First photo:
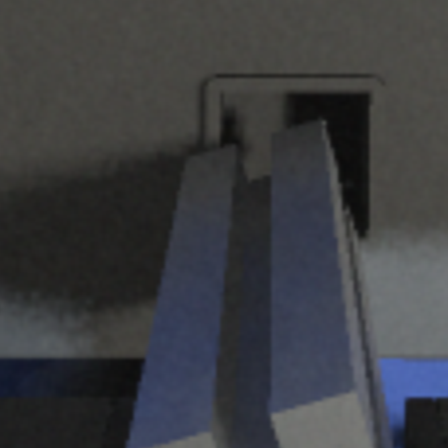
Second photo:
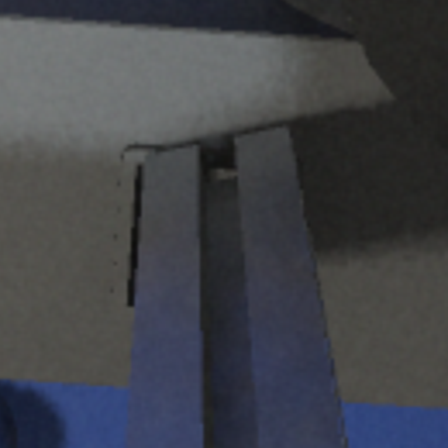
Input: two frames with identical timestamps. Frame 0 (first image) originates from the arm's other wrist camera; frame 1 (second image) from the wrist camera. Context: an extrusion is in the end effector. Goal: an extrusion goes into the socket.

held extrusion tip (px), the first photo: (274, 204)
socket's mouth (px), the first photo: (295, 166)
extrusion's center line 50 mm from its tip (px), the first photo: (274, 321)
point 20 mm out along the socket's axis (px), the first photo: (296, 203)
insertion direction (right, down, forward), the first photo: [0.00, -0.32, 0.95]
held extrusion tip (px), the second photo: (231, 208)
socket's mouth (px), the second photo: (206, 240)
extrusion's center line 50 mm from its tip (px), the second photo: (244, 412)
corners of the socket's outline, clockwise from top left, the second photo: (136, 163), (289, 174), (275, 315), (126, 305)
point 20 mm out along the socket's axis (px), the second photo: (208, 312)
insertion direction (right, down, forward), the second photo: [0.01, -0.33, 0.94]
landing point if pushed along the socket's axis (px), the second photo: (230, 205)
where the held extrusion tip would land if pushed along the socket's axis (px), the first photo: (274, 203)
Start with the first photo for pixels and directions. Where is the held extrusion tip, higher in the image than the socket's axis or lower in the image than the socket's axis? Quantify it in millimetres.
lower, 4.0 mm
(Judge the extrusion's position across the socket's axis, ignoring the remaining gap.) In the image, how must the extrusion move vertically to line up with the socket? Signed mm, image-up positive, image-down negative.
+4.0 mm
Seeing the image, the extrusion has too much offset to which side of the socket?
The left
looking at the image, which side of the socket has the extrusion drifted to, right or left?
left
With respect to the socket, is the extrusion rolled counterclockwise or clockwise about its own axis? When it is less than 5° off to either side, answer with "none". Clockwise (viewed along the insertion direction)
counterclockwise
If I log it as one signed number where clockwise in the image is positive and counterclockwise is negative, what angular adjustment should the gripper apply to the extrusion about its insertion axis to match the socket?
16°
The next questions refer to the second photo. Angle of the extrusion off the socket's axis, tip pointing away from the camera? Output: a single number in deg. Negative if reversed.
0
